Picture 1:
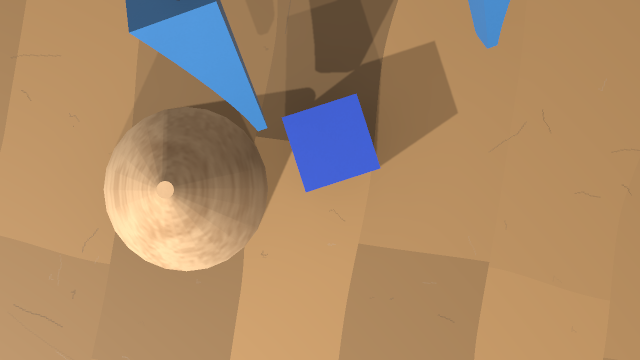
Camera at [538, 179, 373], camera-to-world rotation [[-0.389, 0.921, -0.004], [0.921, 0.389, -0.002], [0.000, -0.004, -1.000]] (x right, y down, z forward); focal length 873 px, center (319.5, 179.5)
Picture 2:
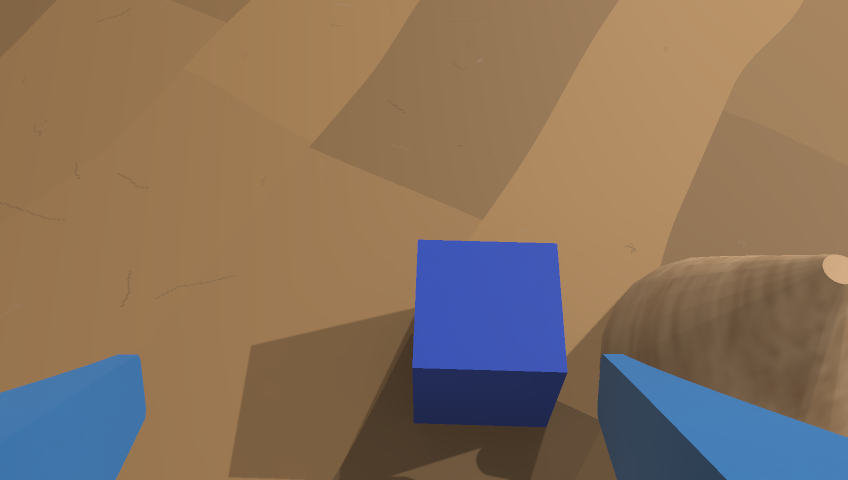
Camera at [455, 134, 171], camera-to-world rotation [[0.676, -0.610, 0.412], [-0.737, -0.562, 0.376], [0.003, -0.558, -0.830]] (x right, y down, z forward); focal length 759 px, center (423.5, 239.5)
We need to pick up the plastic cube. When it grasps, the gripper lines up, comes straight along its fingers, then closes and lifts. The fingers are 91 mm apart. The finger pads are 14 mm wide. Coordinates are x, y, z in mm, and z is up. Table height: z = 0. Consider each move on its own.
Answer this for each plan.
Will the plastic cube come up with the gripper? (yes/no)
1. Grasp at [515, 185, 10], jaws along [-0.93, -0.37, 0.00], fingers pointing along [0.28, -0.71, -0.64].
yes
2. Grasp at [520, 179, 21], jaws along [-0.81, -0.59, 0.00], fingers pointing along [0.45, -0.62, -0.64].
yes
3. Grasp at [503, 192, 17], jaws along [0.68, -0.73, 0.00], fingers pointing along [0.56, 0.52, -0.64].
yes
